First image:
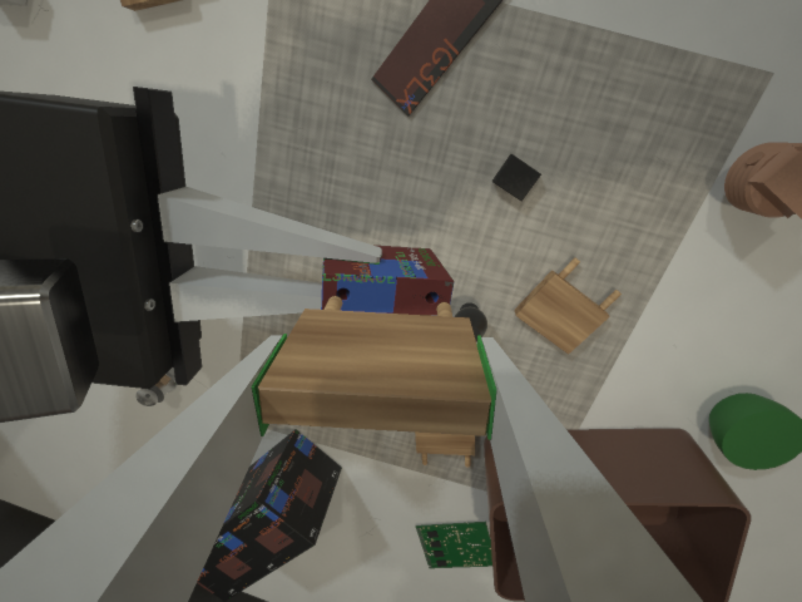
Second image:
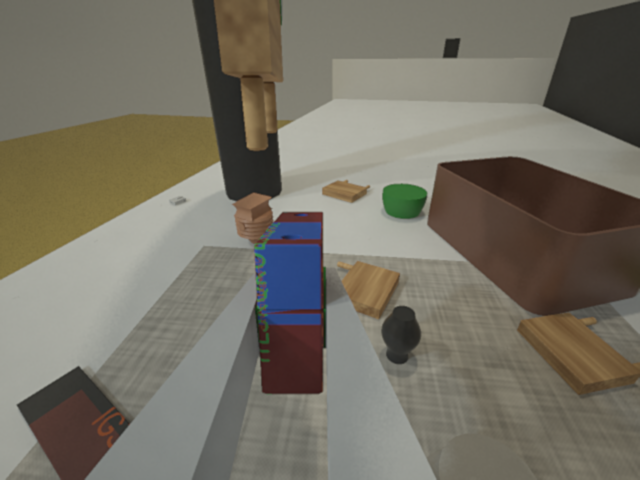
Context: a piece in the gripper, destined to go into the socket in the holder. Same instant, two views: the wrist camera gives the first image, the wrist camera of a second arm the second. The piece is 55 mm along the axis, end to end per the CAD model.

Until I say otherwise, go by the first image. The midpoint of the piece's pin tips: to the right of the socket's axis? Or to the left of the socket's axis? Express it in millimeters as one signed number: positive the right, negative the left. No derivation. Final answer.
-0.6

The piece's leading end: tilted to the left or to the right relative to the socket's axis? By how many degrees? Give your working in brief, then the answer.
Leading end at [389, 305]
50 mm back along its center line: [376, 399]
If it were straight, that would be at [418, 401]
The difference has a component of 39.7 px to the left
At about 4.42 px/mm, that's 39.7 / 4.42 = 9.0 mm
Its rear end leans asin(9.0 / 50) = 10° that way, so its leading end points to the right
Final answer: 10 degrees right

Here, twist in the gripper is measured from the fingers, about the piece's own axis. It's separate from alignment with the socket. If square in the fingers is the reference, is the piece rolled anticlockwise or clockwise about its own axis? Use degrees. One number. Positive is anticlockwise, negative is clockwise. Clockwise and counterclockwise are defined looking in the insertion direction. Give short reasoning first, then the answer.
Across its leading end, its midline runs from [328, 301] to [450, 308]
Square in the fingers, that would run from [329, 304] to [450, 305]
So it's rolled about 3° clockwise
Final answer: -3

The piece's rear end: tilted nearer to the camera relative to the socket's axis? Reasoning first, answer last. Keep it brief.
Leading end at [389, 305]
50 mm back along its center line: [376, 399]
If it were straight, that would be at [418, 401]
The difference has a component of 12.1 px nearer to the camera
At about 3.45 px/mm, that's 12.1 / 3.45 = 3.5 mm
Its rear end leans asin(3.5 / 50) = 4° that way, so its leading end points further from the camera
Final answer: Yes

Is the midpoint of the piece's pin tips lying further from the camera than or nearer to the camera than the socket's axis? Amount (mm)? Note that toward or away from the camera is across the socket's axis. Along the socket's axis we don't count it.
9.4 mm nearer

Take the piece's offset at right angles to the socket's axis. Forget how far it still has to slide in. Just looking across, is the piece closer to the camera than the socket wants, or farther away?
closer

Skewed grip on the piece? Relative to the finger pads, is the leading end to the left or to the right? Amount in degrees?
0 degrees

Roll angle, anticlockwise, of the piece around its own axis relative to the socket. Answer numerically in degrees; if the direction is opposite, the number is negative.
4
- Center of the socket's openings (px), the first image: [388, 296]
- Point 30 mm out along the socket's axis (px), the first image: [400, 332]
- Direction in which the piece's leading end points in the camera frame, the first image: [0.03, -0.40, 0.91]
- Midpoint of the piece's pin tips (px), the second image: [265, 139]
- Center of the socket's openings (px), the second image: [297, 223]
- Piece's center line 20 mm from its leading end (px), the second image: [259, 61]
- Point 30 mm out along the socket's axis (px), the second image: [295, 126]
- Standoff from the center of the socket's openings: 26.1 mm
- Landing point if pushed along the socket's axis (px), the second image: [269, 226]
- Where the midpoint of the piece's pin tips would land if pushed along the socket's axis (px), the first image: [381, 276]
